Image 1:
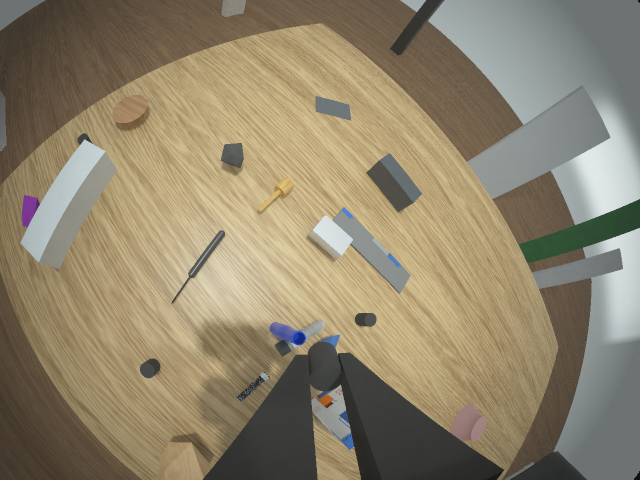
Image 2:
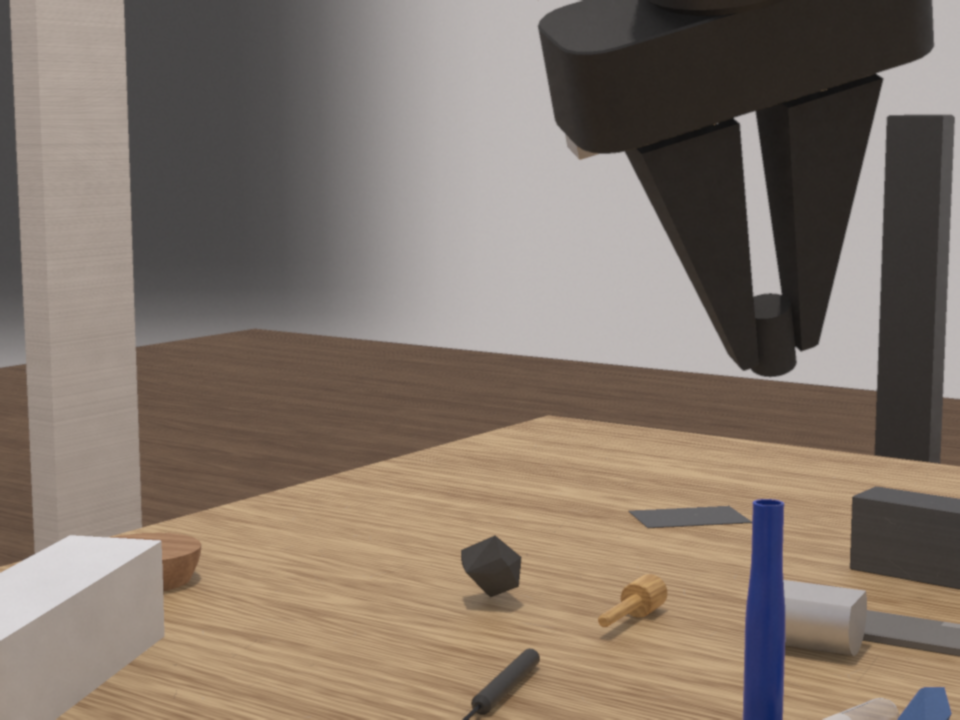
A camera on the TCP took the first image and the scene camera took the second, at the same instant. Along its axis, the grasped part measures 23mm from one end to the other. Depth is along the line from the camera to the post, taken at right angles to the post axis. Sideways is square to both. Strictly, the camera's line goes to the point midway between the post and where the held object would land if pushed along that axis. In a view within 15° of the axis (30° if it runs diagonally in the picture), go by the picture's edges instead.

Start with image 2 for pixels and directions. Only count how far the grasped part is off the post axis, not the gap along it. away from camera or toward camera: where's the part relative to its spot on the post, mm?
toward camera, 3.1 mm
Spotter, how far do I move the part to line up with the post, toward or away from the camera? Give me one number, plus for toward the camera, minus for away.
-3.1 mm
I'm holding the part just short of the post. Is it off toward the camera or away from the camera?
It's off toward the camera.
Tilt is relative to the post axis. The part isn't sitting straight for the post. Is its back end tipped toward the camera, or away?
Toward
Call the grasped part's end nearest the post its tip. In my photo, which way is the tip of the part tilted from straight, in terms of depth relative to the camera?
Away from the camera
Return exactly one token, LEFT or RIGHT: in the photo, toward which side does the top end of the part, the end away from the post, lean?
LEFT
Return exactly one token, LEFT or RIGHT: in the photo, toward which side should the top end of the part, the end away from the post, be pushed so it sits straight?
RIGHT
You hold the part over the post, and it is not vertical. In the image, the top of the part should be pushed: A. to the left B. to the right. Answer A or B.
B
